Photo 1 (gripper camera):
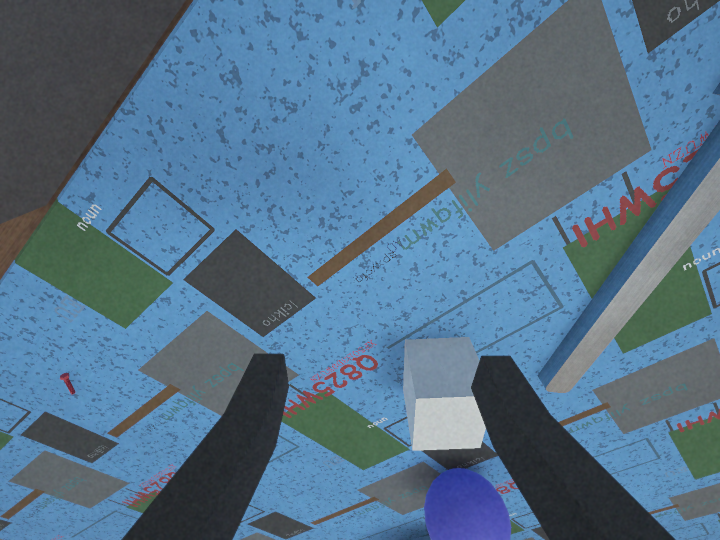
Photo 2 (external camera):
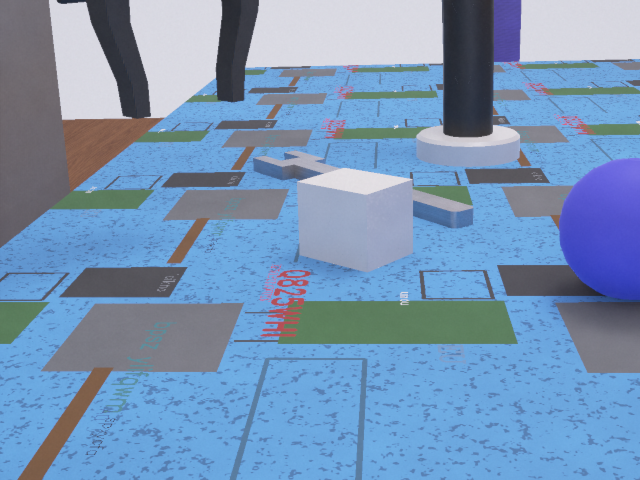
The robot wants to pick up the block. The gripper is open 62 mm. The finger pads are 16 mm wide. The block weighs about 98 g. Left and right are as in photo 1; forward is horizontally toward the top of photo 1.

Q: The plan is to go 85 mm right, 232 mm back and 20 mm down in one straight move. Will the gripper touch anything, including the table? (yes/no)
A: no
